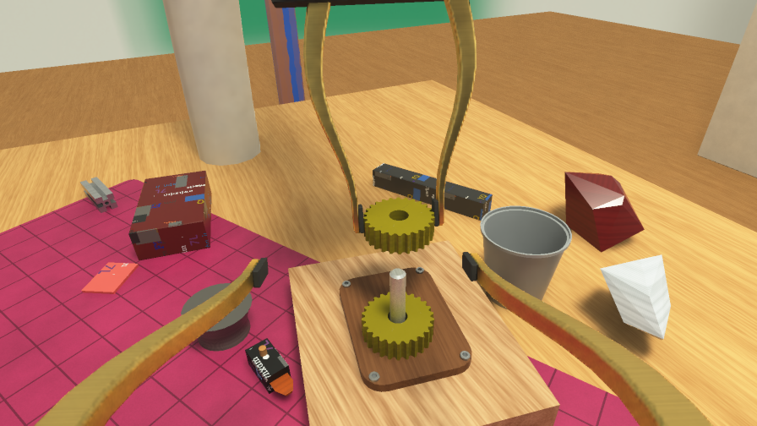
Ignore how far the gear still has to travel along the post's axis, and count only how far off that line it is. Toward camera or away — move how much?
32.1 mm toward the camera.

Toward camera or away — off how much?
32.1 mm away from the camera.

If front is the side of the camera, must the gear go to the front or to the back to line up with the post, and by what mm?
To the front, 32.1 mm.
